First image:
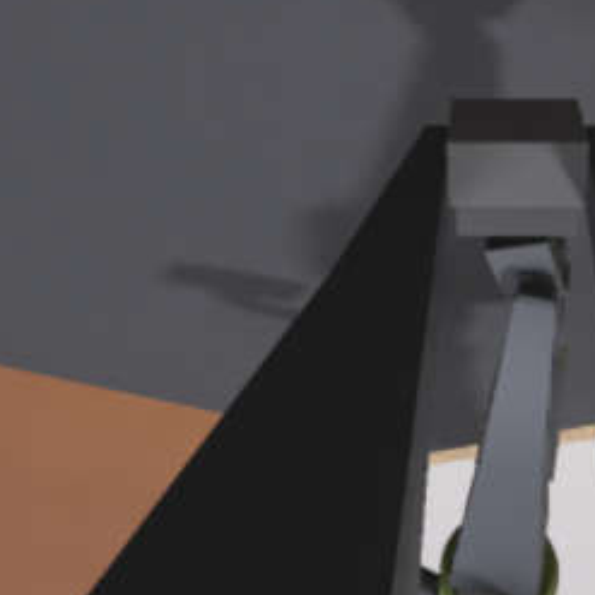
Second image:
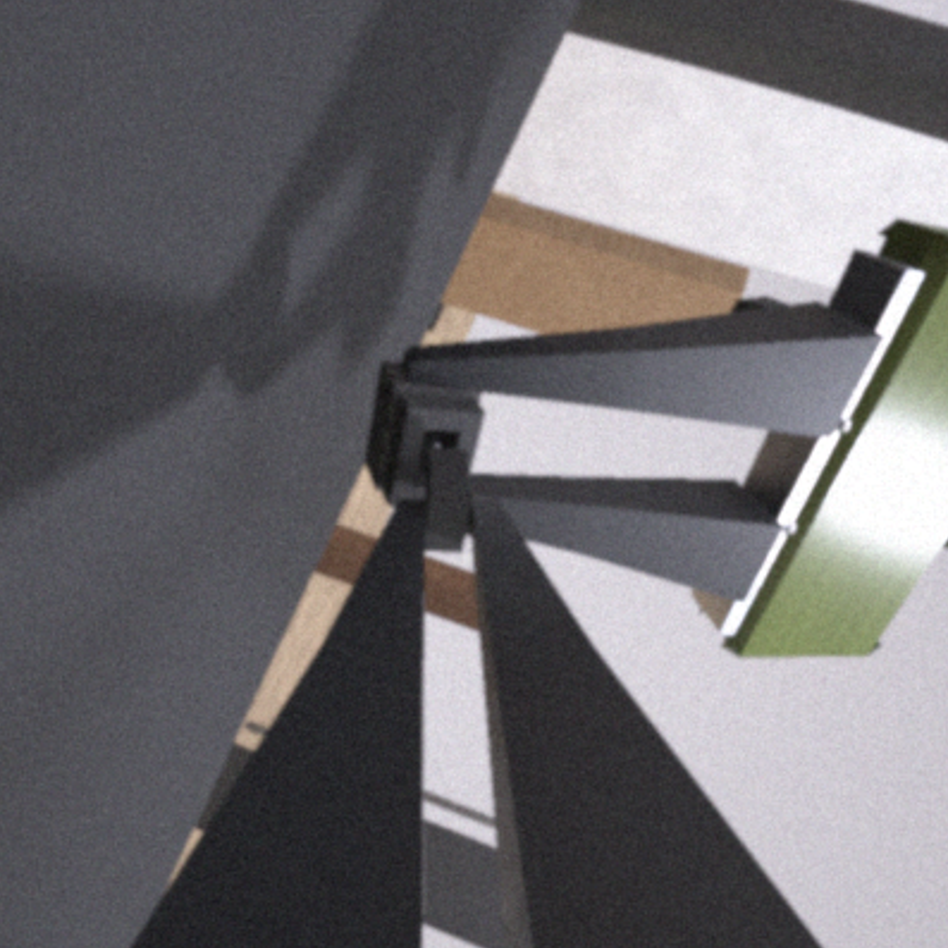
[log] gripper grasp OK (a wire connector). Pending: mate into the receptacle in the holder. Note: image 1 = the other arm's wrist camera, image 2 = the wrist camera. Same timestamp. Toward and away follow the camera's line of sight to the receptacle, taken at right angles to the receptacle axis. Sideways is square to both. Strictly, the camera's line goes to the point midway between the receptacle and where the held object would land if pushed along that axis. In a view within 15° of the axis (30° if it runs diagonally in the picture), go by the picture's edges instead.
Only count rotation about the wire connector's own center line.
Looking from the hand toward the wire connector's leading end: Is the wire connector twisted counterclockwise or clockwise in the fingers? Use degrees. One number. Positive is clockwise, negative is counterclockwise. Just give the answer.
4.7
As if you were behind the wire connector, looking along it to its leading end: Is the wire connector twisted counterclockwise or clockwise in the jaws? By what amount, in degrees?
clockwise, 4.7°
